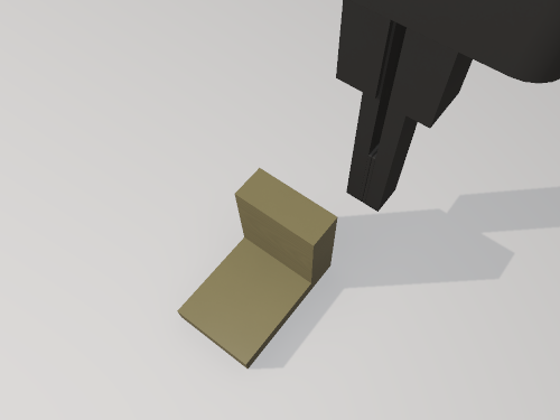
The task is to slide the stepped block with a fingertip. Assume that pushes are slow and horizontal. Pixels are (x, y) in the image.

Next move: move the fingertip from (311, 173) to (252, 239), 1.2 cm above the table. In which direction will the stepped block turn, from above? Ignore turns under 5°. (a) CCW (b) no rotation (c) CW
a
